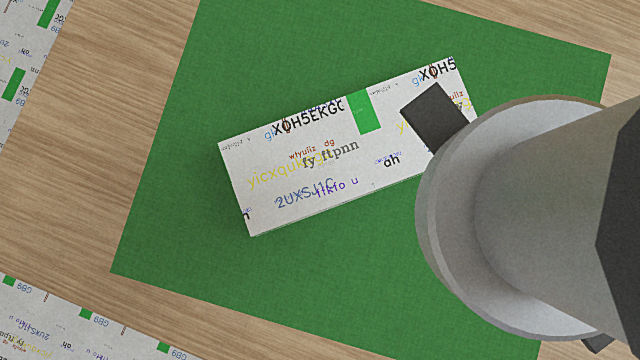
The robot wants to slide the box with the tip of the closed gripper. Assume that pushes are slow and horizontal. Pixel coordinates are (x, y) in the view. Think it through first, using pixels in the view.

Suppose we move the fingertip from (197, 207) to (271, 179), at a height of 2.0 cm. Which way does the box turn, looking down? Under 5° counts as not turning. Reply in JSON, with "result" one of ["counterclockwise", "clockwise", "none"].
Center of mass: (351, 149)
Looking along the push, its line passes 0.1 cm right of the center of mass.
That leaves almost no lever to turn it.
Answer: {"result": "none"}
